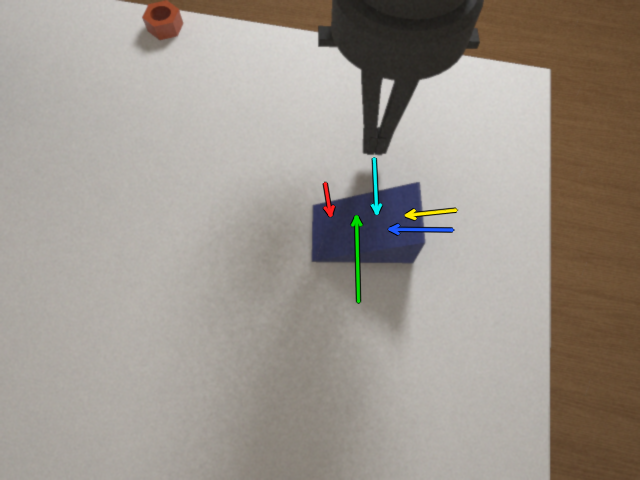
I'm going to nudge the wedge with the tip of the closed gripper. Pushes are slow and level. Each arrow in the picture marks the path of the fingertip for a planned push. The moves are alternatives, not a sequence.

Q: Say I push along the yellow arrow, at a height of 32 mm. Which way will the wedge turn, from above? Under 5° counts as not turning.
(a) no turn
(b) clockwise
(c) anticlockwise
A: a

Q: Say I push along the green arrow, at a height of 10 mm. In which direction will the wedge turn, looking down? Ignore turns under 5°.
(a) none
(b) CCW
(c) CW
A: c

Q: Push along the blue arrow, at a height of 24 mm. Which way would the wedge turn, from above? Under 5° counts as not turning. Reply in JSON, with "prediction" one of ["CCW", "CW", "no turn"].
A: {"prediction": "CW"}
